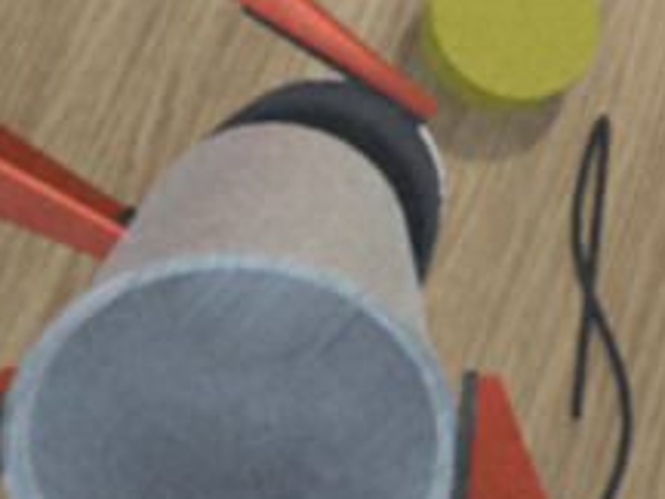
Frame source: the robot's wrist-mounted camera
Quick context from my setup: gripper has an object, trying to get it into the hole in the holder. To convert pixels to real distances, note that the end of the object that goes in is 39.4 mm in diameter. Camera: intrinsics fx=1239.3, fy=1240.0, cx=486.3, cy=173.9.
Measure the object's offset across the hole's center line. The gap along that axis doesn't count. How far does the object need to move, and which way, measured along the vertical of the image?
3.7 mm toward the bottom
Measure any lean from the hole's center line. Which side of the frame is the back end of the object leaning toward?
Right
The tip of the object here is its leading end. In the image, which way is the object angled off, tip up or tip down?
Tip up
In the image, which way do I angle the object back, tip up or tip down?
Tip down
